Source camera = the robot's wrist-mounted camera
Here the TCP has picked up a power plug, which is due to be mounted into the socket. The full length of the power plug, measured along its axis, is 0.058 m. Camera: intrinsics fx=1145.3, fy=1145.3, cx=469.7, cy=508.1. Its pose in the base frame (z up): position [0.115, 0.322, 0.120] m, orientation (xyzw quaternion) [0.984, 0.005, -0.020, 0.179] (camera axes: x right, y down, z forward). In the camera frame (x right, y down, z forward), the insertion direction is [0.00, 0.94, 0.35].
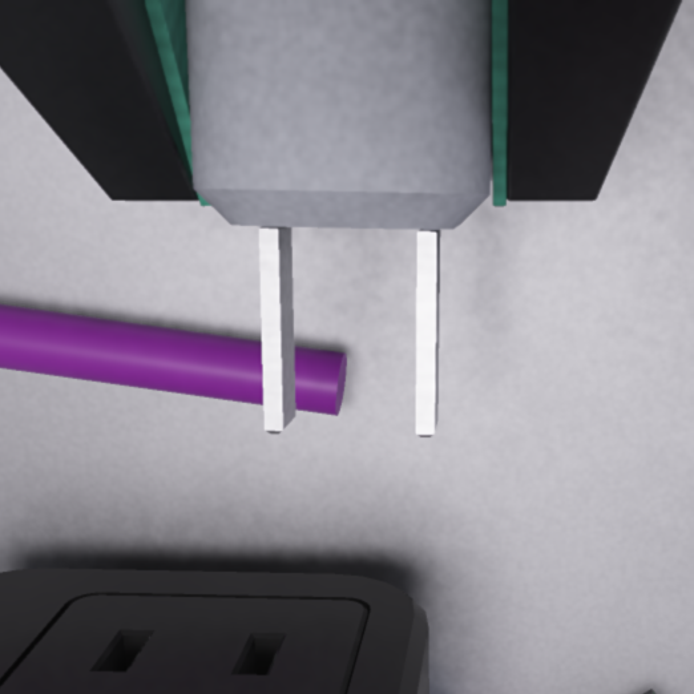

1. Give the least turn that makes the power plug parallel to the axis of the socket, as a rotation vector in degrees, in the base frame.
[5, 0, 1]
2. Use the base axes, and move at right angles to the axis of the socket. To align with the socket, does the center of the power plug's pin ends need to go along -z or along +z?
+z
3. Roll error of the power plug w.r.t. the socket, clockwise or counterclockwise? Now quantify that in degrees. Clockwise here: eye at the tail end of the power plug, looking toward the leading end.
1 deg counterclockwise
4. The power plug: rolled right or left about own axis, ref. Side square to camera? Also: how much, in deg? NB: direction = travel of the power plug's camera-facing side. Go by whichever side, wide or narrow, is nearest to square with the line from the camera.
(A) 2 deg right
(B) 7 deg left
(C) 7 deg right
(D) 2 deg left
B
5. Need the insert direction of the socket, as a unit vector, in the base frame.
[0.00, -1.00, 0.00]
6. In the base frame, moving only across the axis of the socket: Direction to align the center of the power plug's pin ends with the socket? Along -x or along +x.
-x
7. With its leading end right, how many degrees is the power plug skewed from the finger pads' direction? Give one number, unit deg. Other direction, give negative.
-1
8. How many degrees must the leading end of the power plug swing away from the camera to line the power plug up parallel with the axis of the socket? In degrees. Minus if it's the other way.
5
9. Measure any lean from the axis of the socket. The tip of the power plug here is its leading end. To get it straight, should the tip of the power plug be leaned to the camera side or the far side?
Lean it 5° to the far side.
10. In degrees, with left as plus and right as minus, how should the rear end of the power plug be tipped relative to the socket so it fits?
+2°
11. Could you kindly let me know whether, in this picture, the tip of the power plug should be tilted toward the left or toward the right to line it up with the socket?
The tip should be tilted toward the right.
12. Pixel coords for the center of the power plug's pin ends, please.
(354, 429)
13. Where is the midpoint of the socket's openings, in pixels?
(191, 651)
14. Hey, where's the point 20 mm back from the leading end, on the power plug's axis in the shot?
(352, 188)
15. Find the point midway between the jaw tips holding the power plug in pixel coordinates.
(356, 173)
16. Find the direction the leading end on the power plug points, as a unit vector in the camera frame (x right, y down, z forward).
[-0.02, 0.96, 0.26]
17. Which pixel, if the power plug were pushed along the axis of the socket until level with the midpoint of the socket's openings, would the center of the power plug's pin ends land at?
(361, 648)
